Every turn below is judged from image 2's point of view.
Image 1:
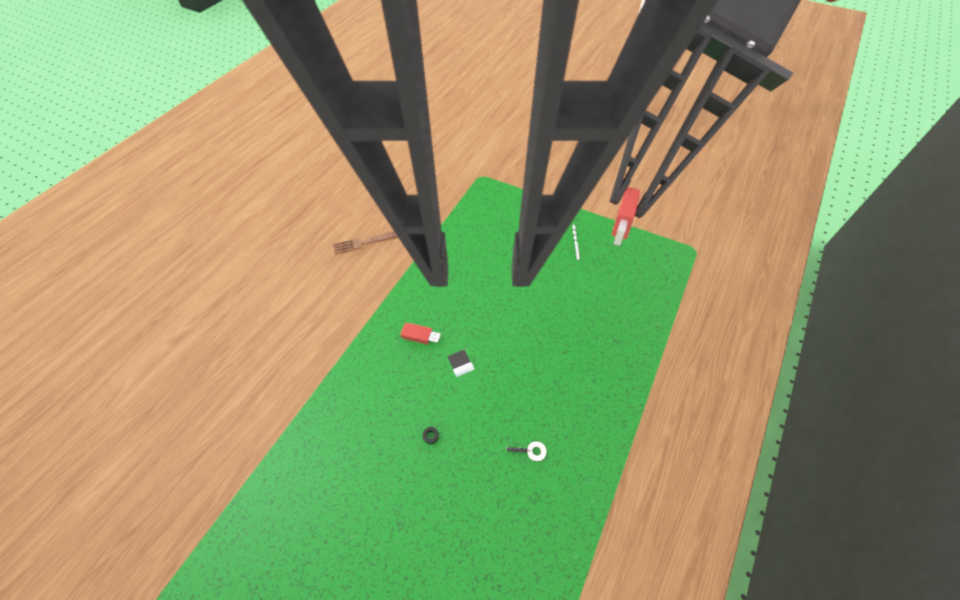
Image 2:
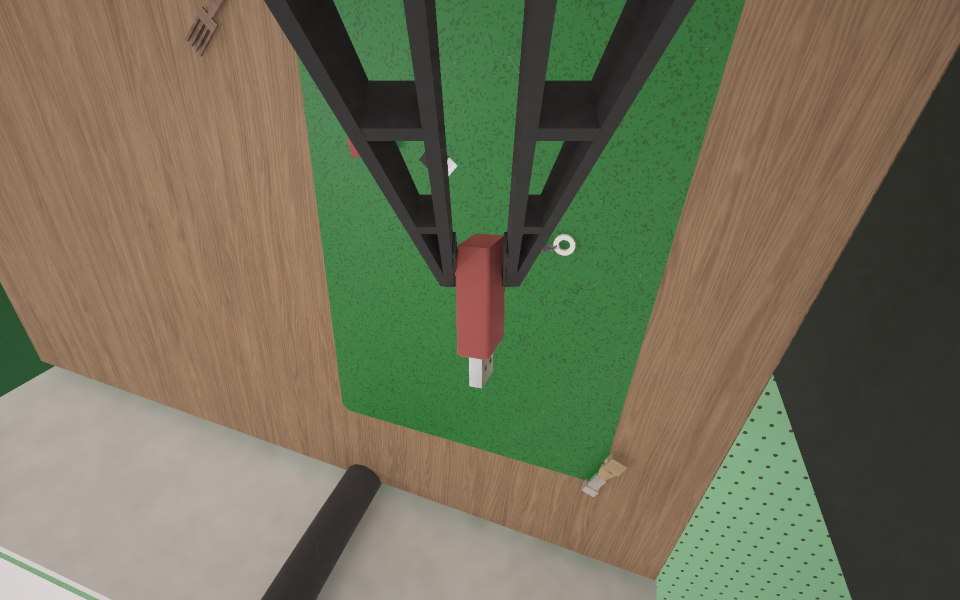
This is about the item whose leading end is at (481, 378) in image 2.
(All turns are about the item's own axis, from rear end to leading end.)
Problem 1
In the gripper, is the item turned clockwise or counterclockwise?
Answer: Clockwise

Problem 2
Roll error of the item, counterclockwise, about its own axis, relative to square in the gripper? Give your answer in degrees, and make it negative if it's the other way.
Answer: -17.9
